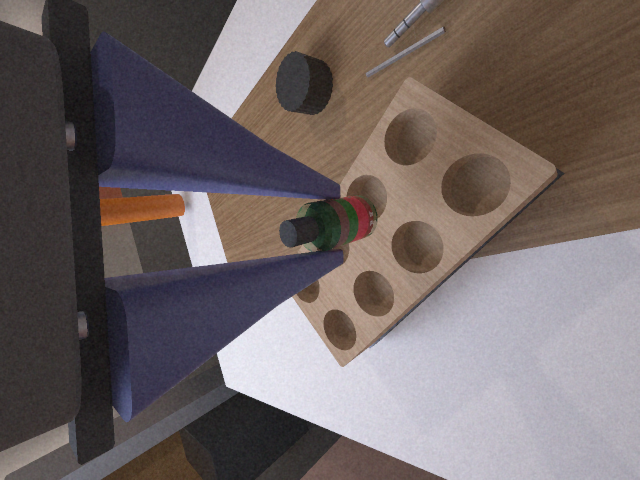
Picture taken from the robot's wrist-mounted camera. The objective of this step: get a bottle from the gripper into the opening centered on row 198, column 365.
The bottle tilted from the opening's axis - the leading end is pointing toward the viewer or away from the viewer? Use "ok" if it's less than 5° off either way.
ok

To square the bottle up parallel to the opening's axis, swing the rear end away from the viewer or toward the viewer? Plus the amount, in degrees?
Toward, 3°

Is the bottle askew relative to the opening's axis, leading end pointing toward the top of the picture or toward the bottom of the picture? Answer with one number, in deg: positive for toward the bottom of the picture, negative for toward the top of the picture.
-5

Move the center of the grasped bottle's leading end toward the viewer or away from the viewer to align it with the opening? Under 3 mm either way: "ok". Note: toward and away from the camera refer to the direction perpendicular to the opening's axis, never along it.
Away

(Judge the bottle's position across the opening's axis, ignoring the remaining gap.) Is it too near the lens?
Yes

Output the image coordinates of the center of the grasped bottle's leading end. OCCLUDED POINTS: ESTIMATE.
[361, 216]

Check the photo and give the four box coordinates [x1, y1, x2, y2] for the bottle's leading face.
[347, 199, 376, 233]

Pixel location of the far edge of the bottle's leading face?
[347, 216]

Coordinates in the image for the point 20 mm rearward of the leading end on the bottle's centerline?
[336, 222]

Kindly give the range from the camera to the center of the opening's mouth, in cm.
18.0 cm

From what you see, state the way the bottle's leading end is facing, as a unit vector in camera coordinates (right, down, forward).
[0.69, -0.19, 0.70]

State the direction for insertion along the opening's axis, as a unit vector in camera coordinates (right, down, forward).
[0.66, -0.10, 0.74]

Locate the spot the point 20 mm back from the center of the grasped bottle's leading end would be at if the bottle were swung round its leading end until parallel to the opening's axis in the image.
[337, 218]

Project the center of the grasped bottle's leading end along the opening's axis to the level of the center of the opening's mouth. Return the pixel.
[388, 213]
